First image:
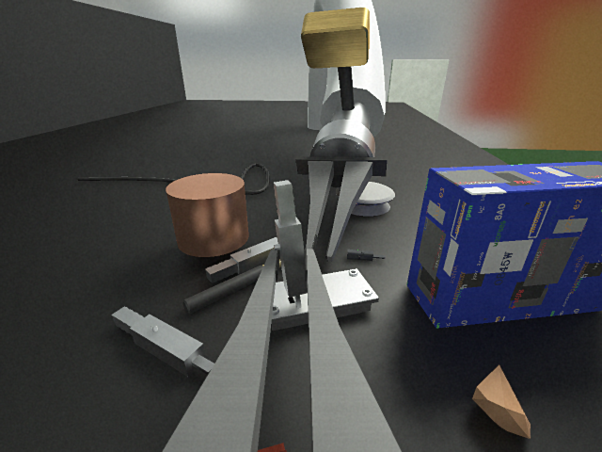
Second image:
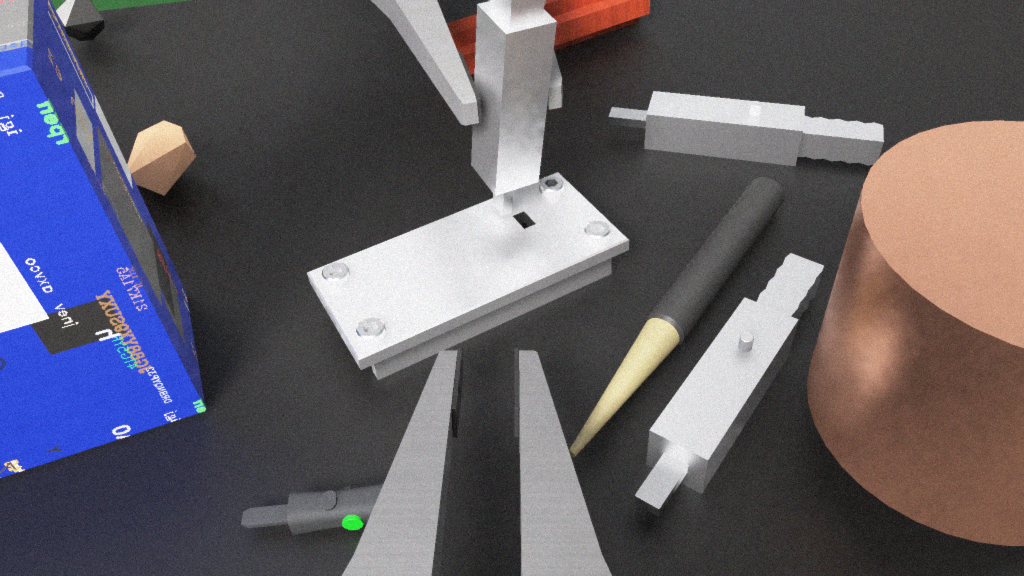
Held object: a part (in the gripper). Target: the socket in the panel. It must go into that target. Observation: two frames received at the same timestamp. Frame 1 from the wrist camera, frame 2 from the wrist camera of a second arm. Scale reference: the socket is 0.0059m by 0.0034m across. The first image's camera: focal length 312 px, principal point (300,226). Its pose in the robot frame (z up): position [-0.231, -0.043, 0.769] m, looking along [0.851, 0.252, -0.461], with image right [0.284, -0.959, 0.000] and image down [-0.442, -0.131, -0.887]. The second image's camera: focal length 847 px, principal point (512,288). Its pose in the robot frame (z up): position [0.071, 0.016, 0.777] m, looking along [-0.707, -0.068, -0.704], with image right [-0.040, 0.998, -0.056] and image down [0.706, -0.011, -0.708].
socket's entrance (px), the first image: (291,300)
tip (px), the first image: (298,305)
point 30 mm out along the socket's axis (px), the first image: (290,259)
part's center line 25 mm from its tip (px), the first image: (293,269)
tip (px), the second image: (501,208)
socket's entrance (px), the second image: (524,219)
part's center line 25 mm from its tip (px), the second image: (507,128)
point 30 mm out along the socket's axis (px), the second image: (518,117)
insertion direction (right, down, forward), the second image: [0.06, 0.71, 0.70]
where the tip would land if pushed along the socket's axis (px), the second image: (502,210)
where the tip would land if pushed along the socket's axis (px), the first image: (298,306)
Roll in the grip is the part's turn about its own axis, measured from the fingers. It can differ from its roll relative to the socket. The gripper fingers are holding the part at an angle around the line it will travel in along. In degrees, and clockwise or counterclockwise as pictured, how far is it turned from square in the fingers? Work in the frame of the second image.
15 degrees, counterclockwise
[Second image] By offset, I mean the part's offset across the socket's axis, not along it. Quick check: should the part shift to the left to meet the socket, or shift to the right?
It should shift to the right.
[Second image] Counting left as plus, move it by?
-5 mm
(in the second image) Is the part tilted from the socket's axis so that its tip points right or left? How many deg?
left, 7 deg
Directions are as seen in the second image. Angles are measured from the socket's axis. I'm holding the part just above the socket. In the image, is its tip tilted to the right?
No
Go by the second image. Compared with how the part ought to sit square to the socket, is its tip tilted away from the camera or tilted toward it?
Away from the camera
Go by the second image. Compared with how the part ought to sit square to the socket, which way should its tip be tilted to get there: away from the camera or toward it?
Toward it
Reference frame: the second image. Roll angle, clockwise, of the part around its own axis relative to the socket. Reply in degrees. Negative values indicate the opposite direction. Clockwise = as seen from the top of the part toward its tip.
1
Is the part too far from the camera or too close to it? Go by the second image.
Too far from the camera, by 4 mm.
